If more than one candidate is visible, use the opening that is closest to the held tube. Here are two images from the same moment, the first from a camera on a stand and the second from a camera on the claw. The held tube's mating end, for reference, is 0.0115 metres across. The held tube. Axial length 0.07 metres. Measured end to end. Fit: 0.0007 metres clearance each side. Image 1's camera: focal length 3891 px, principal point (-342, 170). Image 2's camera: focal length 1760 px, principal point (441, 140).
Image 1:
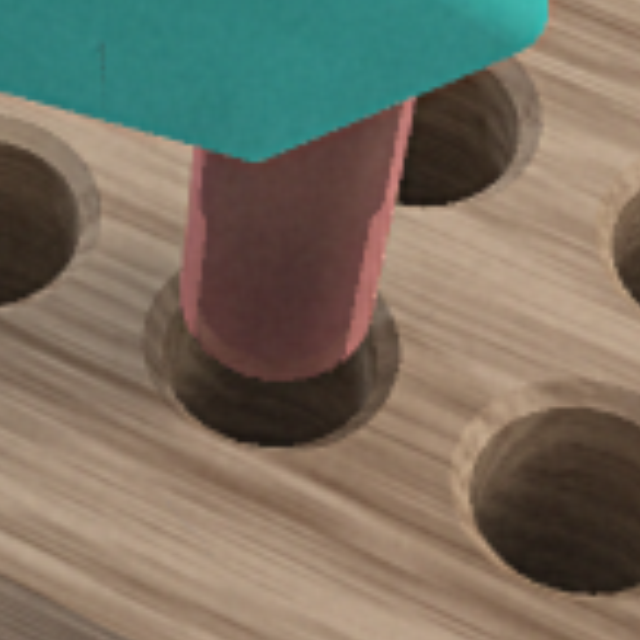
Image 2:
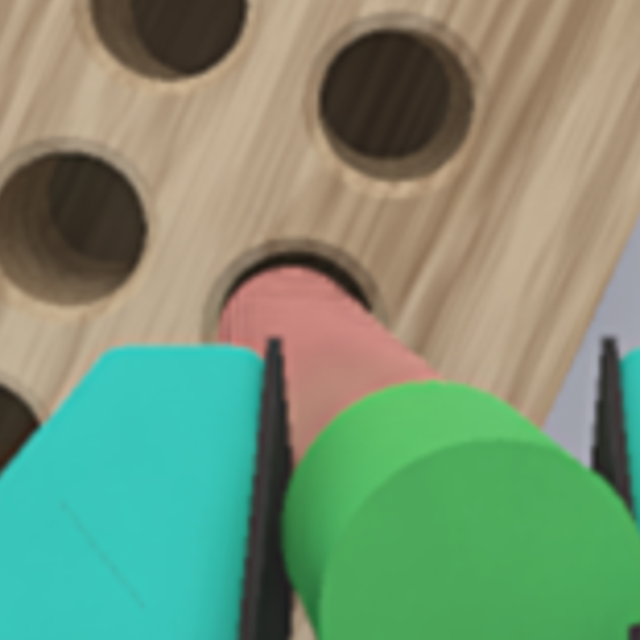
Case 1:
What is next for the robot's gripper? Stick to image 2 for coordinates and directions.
Swing the held tube's back end 8° left, pivoting on its leading end. Then slide it straight in.
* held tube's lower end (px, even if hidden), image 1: (275, 300)
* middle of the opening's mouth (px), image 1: (271, 345)
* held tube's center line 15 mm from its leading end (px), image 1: (293, 182)
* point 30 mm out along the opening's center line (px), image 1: (307, 35)
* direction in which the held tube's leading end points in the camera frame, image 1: [0.07, 0.47, 0.88]
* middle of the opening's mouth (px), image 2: (294, 330)
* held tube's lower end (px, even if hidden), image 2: (288, 338)
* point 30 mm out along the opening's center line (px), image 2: (284, 404)
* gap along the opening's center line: 0.41 cm
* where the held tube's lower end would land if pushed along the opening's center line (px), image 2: (289, 330)
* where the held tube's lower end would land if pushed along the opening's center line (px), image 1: (271, 339)
